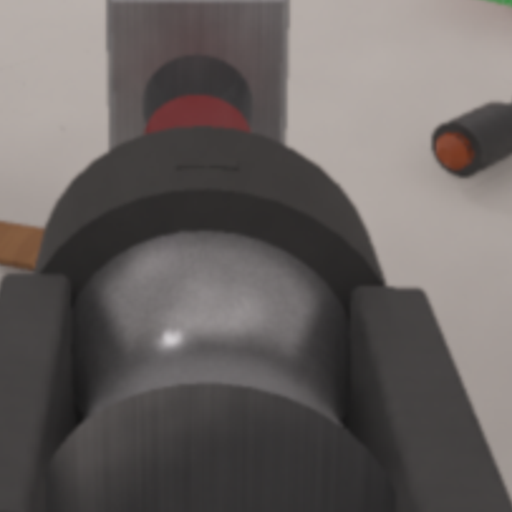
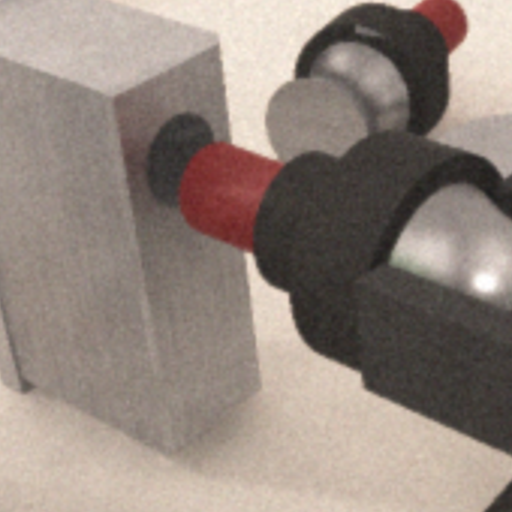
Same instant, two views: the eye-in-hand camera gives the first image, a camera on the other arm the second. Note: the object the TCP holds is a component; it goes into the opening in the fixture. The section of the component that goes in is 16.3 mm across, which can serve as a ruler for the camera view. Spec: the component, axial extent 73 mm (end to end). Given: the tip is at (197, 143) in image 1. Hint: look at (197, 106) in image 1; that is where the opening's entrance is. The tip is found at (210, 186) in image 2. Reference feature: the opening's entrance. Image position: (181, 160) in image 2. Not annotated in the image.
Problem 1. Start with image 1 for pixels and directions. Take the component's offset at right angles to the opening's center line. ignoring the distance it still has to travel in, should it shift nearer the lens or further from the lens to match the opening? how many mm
nearer the lens, 3 mm

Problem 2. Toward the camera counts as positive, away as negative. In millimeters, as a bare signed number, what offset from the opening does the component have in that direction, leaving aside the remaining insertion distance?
-3

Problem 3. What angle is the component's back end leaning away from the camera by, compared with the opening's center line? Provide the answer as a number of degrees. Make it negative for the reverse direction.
0

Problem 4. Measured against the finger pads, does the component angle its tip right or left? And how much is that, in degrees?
0 deg

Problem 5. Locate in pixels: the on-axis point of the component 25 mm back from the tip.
(201, 230)

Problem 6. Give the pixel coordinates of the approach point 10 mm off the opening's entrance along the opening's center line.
(198, 133)

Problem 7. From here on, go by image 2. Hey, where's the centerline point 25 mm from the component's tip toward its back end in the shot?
(317, 227)

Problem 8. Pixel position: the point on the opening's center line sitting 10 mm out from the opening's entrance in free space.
(221, 175)

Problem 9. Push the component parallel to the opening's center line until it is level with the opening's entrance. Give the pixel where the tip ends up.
(183, 176)

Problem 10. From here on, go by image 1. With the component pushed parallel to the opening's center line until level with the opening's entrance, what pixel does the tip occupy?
(196, 124)

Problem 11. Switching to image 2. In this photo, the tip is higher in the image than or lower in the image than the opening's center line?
lower

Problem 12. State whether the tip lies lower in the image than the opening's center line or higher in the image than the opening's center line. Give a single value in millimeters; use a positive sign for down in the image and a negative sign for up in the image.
2
